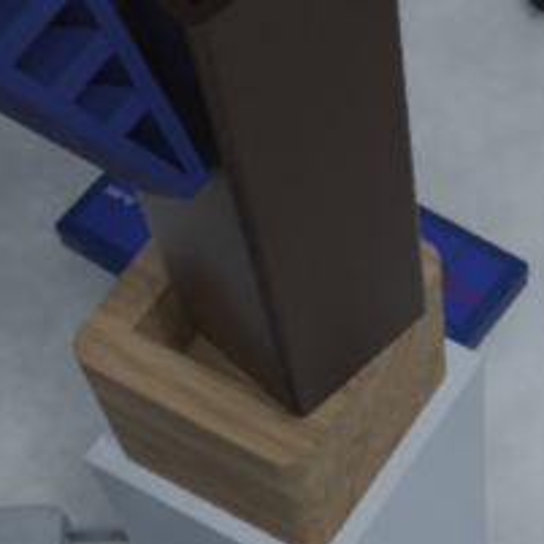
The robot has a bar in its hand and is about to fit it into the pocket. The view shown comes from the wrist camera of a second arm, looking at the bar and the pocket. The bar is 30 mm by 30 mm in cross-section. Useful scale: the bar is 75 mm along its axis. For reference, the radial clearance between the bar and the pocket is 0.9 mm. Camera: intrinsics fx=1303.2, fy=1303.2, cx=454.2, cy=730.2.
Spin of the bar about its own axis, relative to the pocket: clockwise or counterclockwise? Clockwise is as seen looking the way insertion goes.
Clockwise

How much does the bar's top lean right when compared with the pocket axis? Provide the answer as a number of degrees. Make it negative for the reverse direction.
-1

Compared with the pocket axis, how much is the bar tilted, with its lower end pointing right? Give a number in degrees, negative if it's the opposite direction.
1

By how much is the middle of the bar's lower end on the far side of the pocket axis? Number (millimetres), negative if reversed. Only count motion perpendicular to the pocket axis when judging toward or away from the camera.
-11.2

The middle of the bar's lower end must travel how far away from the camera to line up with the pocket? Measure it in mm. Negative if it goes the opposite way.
11.2

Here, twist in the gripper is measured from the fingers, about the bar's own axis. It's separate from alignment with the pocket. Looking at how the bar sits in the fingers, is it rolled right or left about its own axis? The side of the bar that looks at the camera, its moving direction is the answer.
Left

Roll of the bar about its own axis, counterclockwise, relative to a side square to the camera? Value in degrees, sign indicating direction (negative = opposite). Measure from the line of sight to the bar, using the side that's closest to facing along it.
32

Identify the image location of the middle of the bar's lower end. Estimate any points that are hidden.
(304, 311)

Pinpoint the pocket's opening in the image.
(256, 293)

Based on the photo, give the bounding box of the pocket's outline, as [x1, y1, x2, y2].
[129, 192, 382, 401]

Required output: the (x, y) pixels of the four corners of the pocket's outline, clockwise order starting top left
(232, 192), (382, 264), (283, 401), (129, 322)

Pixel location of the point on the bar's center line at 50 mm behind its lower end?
(247, 68)

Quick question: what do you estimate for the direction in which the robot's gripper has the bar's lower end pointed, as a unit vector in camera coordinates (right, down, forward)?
[0.04, 0.32, 0.95]

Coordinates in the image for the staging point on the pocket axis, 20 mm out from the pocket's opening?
(234, 212)

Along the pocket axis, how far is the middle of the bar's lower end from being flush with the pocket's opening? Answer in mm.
6.9 mm

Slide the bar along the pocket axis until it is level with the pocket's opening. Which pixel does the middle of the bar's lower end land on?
(310, 337)

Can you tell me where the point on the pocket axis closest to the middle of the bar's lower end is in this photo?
(249, 267)
